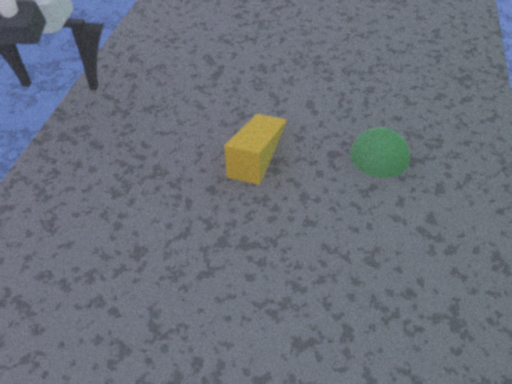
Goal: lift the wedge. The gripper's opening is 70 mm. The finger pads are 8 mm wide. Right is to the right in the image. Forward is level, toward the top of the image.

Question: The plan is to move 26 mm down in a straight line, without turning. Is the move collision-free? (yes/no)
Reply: no
